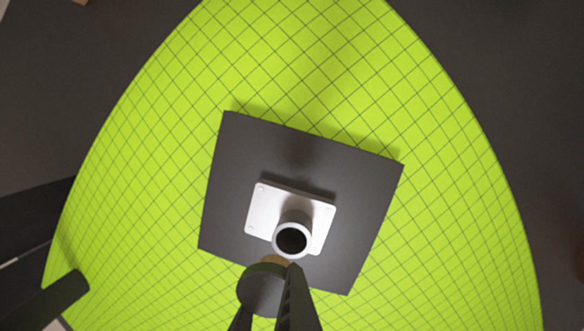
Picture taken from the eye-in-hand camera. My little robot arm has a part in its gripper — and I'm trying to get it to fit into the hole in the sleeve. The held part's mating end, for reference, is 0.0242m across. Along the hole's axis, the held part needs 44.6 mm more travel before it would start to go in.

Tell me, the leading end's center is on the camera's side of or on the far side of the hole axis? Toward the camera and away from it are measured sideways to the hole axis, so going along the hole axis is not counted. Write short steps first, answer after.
Leading end at (274, 268), hole at (291, 241)
Gap along the axis ≈ 44.6 mm
Pushed straight in, it lands at (285, 236)
Its miss has a component of 3.4 px towards the camera
Scale that way ≈ 1.13 px/mm
Offset = 3.4 / 1.13 = 3.0 mm
So: camera's side

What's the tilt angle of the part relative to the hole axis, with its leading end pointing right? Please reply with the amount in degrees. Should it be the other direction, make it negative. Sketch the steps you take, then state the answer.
Leading end at (274, 268)
20 mm back along its center line: (269, 288)
If it were straight, that would be at (268, 287)
The difference has a component of 1.2 px right
At about 1.87 px/mm, that's 1.2 / 1.87 = 0.6 mm
Its rear end leans asin(0.6 / 20) = 2° that way, so its leading end points left
So: -2

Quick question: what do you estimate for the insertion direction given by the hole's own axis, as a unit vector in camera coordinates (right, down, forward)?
[0.12, -0.16, 0.98]

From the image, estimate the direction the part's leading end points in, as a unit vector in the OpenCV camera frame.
[0.09, -0.19, 0.98]

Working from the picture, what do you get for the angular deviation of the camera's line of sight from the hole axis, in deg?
29
